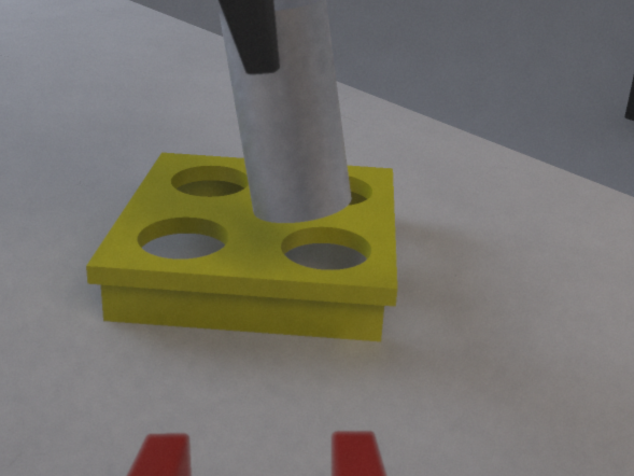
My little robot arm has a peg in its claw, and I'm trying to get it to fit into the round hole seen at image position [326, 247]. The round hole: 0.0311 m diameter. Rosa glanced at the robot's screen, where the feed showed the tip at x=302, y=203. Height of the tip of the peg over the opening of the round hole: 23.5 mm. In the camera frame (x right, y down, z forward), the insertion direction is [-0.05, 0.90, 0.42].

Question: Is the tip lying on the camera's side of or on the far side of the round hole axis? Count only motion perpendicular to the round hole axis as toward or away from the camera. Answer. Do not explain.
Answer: Camera's side

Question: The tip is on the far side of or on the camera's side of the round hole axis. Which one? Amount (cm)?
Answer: 1.6 cm to the camera's side

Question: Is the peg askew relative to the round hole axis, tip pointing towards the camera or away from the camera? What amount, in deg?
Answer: 5 degrees towards

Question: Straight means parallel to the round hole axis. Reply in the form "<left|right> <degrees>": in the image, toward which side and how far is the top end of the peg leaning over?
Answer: left 10

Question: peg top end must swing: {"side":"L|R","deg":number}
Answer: {"side":"R","deg":10}
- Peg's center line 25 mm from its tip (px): x=290, y=126
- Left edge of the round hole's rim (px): x=281, y=245
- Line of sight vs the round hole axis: 62 degrees
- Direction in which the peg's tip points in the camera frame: [0.13, 0.93, 0.35]
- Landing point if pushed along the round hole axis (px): x=299, y=269
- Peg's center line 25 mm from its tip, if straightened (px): x=305, y=128
